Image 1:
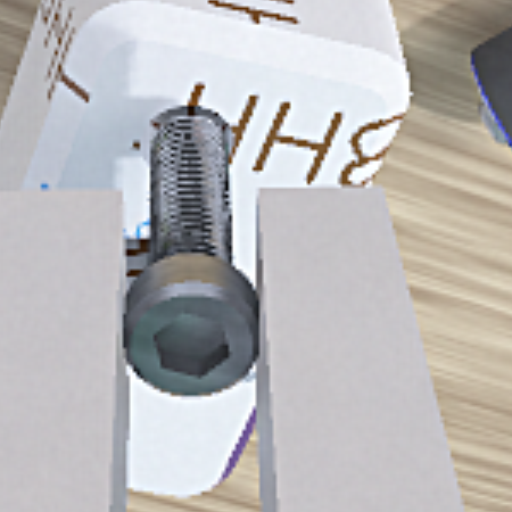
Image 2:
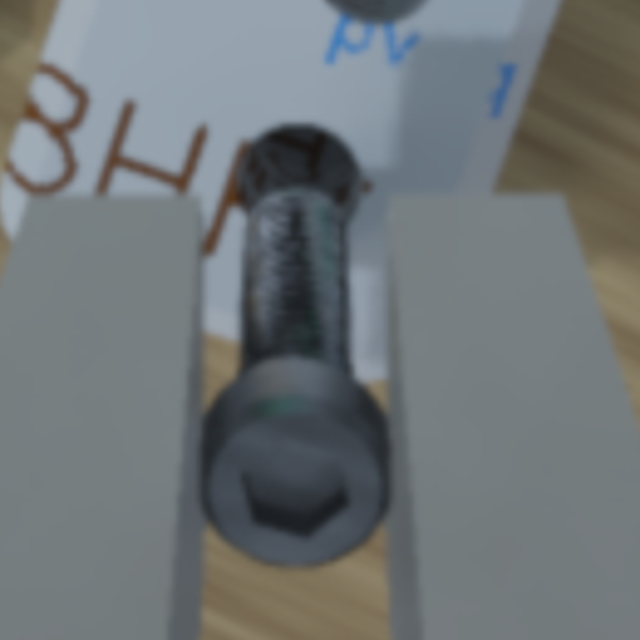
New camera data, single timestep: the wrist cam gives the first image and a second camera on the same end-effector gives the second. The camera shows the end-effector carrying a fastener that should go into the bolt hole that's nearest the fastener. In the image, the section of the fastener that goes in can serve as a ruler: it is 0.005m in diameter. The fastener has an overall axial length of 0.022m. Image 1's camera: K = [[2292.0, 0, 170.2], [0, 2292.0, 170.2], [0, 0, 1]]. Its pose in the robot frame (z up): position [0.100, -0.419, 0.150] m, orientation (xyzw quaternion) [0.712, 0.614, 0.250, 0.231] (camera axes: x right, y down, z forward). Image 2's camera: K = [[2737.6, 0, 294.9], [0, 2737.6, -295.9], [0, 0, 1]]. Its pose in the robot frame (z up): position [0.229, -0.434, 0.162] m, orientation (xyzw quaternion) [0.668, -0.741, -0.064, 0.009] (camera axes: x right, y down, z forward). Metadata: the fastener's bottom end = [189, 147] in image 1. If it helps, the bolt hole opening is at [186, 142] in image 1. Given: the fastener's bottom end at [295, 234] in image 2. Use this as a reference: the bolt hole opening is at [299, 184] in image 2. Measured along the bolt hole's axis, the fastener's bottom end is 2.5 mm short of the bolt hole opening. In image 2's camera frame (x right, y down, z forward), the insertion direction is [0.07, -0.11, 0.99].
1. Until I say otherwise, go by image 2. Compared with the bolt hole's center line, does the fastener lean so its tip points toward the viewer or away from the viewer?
toward
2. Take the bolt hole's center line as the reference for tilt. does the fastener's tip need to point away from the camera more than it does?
yes
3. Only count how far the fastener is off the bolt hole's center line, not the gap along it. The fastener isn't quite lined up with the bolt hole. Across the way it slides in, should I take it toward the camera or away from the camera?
toward
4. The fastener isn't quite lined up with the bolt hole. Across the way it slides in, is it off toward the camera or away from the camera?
away
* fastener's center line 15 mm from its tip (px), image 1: [191, 276]
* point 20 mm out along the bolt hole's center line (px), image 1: [213, 359]
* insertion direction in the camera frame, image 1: [-0.07, -0.64, 0.77]
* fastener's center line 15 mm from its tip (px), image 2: [295, 398]
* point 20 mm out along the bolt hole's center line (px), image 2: [264, 323]
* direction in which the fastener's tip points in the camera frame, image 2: [0.00, -0.27, 0.96]
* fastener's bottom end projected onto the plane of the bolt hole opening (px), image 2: [299, 218]
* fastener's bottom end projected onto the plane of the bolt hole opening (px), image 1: [186, 122]
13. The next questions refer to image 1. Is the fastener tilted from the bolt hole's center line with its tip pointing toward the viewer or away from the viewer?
away
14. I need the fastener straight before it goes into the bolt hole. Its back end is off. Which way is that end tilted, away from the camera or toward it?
Toward the camera.
